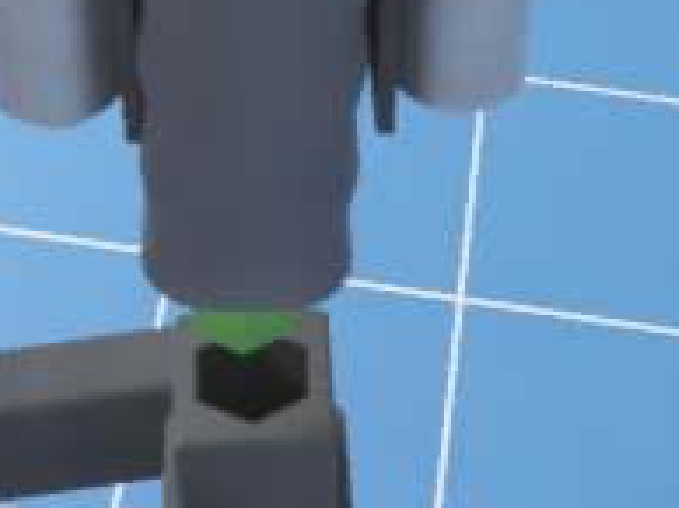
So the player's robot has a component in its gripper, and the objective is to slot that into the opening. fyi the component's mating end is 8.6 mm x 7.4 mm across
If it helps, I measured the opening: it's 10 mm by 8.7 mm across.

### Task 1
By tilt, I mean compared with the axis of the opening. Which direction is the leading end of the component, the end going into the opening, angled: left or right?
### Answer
left
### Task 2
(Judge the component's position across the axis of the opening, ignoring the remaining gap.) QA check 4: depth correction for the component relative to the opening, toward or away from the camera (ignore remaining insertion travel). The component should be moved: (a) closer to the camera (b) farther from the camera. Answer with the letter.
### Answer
b
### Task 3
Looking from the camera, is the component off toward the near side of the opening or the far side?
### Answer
Near side
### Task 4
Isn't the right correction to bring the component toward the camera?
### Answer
No
